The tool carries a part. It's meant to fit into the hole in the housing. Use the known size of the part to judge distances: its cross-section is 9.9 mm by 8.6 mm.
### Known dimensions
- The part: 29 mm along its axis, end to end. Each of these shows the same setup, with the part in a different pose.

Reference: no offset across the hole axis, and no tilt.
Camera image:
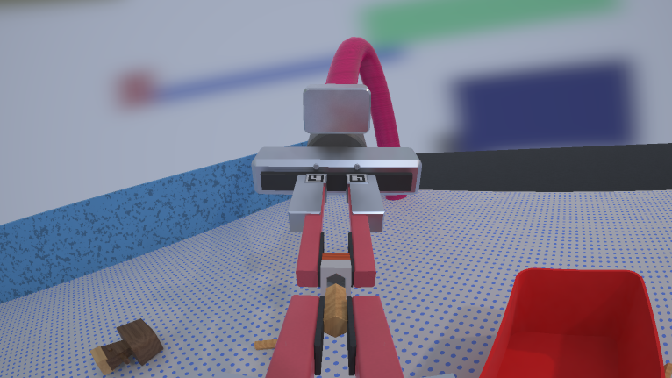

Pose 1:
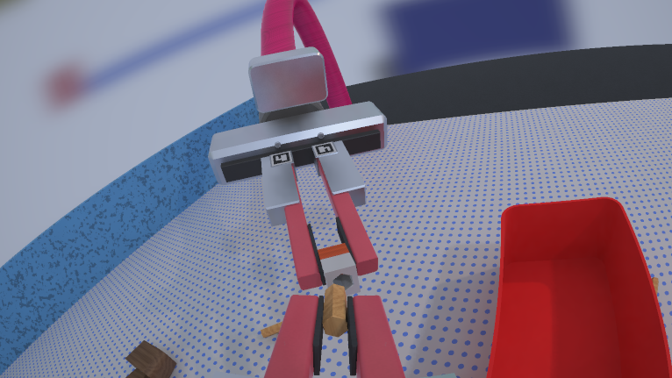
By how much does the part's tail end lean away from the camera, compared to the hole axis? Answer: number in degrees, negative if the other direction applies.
-13.4

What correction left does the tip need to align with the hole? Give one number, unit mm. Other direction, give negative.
-4.7

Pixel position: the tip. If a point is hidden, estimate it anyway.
(335, 293)

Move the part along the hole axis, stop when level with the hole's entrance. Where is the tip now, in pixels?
(333, 285)

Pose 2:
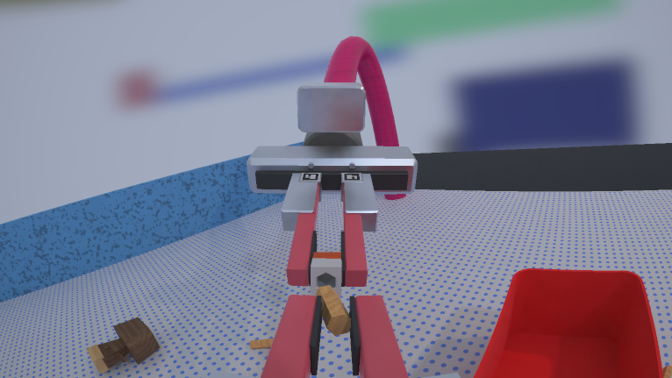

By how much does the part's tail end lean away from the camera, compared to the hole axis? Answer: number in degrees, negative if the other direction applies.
-3.7

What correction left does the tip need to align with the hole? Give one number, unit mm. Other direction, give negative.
0.2

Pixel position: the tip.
(325, 294)

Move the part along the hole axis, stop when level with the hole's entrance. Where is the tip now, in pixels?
(326, 285)

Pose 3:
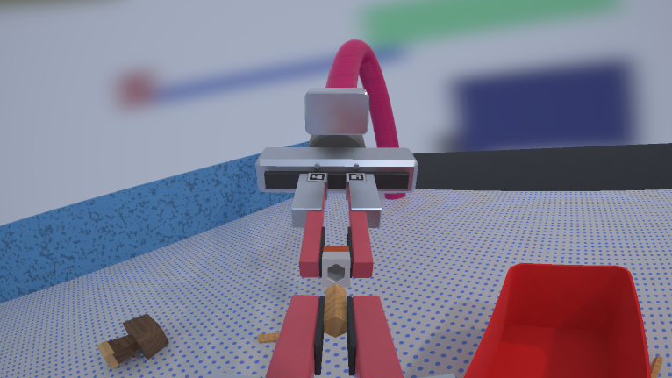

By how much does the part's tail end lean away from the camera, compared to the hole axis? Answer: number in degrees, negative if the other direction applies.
0.0

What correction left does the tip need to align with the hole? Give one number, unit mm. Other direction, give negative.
0.0

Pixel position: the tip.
(335, 293)

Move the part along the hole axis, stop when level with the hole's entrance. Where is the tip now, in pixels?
(335, 273)

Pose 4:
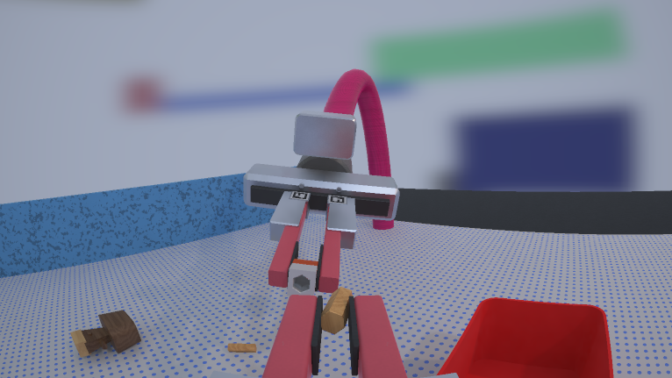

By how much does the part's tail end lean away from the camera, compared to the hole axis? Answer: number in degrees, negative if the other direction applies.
0.0

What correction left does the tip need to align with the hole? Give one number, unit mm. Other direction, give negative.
20.9

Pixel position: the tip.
(343, 296)

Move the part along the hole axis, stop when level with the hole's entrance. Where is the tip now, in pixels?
(341, 277)

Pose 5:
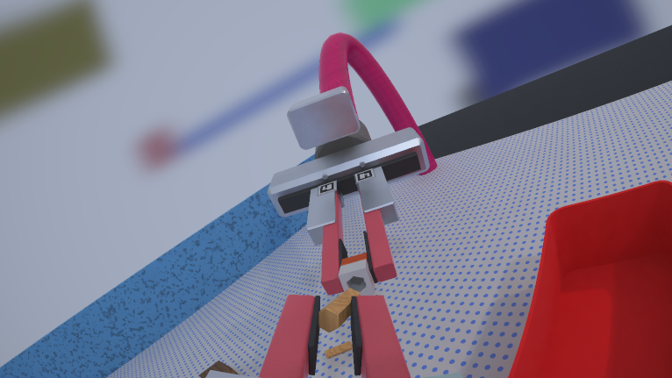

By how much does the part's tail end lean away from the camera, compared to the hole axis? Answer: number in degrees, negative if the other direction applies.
-9.7

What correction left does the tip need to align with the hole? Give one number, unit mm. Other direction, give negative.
-1.7

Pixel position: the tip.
(351, 298)

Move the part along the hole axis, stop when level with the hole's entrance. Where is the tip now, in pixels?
(354, 278)
